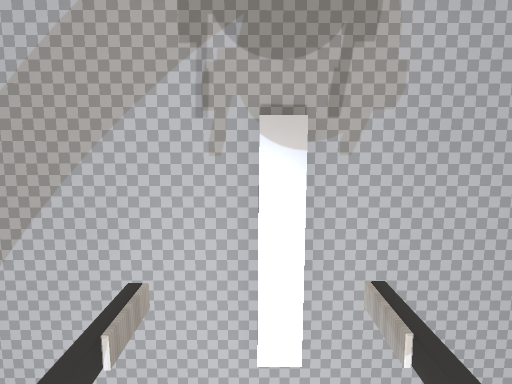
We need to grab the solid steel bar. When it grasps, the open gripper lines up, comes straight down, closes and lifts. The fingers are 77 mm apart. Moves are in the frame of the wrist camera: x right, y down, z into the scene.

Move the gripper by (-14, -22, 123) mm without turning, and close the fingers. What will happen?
A finger hits the solid steel bar on the way in.

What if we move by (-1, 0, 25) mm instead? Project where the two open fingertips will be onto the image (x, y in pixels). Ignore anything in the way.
(166, 277) and (344, 276)

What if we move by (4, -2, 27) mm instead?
(178, 272) and (354, 270)
